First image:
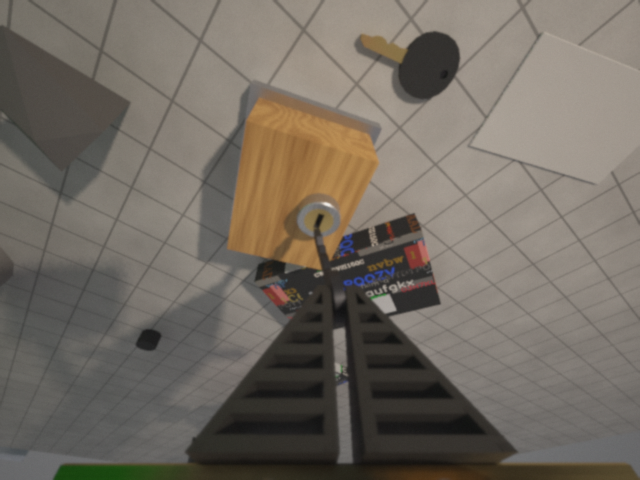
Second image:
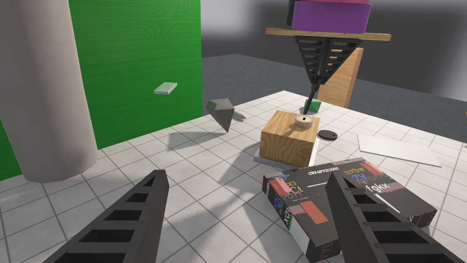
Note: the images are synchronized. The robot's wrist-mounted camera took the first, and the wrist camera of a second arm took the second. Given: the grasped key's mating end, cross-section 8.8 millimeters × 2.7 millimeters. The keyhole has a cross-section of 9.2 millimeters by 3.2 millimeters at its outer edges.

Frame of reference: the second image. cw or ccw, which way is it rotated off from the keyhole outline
ccw
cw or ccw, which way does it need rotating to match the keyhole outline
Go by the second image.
cw
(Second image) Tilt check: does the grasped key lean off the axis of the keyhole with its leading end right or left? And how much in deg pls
10.1° left
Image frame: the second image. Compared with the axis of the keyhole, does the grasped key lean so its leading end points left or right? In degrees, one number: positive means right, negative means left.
-10.1
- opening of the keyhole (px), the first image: (318, 221)
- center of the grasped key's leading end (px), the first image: (316, 230)
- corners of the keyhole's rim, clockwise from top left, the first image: (318, 213), (324, 214), (318, 228), (312, 227)
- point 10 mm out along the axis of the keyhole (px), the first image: (318, 234)
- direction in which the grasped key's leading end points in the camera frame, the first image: [-0.18, -0.65, 0.73]
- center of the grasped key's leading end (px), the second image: (304, 114)
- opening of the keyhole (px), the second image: (304, 118)
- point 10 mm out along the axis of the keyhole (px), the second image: (305, 111)
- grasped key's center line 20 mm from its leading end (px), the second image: (310, 99)
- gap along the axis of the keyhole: 6.5 mm
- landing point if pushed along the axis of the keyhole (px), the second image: (303, 118)
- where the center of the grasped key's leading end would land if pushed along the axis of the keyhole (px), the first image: (316, 222)
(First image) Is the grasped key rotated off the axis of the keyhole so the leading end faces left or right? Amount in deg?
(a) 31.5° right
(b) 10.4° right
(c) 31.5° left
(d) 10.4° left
d
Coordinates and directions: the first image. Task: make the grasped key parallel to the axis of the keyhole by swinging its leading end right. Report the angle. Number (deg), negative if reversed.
10.4
